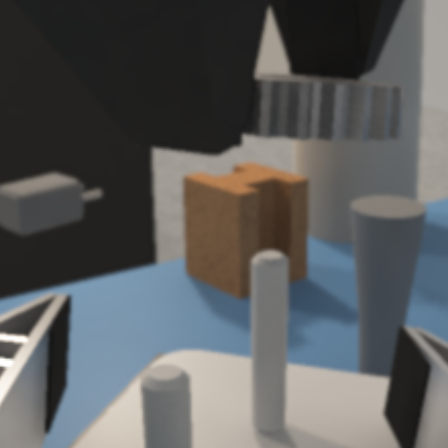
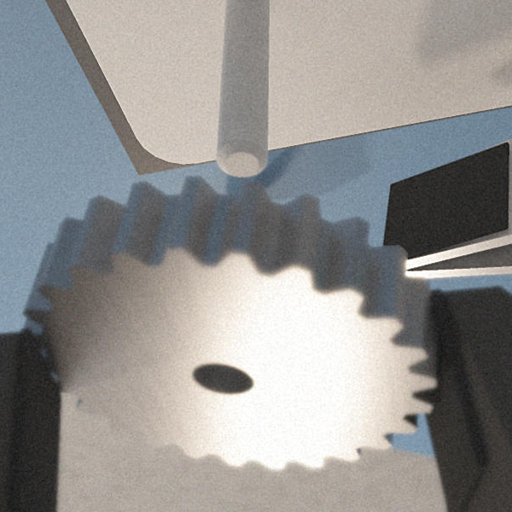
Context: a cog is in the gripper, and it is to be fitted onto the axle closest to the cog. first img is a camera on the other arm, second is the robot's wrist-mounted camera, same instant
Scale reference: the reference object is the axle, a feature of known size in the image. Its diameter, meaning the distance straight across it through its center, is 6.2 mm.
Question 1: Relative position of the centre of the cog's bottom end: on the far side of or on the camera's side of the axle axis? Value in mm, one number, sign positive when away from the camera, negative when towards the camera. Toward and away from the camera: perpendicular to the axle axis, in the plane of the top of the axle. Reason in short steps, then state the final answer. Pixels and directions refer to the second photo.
The second photo: leading end at [235, 314], axle at [241, 165]
The first photo: leading end at [274, 125], axle at [270, 254]
Let g be the gap along the axis, d the offset away from the second photo's camera, and s the offset to the right in the second photo
s ≈ -0.1 mm
In the second photo it looks 15.2 mm out along the axis: 0.71 g + 0.7 d = 15.2
In the first photo it looks 0.6 mm across the axis (right is positive): -0.83 d - 0.56 s = 0.6
Solving: g = 22.1 mm, d = -0.7 mm
Answer: -0.7
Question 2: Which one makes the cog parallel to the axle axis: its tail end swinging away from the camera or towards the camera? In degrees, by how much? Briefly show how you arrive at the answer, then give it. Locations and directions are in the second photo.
If it were straight, the cog would be seen about 56° from end-on
It's seen about 57° from end-on
Its tail end leans 57 - 56 = 1° away from the camera, so its leading end points towards the camera
Answer: 1 degree towards
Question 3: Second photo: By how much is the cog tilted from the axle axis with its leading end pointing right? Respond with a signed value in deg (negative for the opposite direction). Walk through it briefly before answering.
Leading end at [235, 314]
10 mm back along its center line: [219, 398]
If it were straight, that would be at [232, 399]
The difference has a component of 13.0 px left
At about 10.3 px/mm, that's 13.0 / 10.3 = 1.3 mm
Its tail end leans asin(1.3 / 10) = 7° that way, so its leading end points right
Answer: 7
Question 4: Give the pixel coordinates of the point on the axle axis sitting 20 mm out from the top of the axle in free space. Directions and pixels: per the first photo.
[270, 137]
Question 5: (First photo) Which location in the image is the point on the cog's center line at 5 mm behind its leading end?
[276, 94]
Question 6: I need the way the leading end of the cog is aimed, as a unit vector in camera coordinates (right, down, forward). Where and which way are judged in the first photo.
[-0.05, 0.97, 0.25]
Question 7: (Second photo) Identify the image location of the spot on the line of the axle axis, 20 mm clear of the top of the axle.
[236, 302]
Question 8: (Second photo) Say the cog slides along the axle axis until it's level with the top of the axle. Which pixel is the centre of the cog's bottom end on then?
[241, 160]
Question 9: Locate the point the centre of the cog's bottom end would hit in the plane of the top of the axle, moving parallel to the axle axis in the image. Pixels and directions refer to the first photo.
[273, 255]
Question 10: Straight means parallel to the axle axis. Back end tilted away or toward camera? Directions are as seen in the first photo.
away
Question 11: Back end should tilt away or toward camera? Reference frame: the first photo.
toward
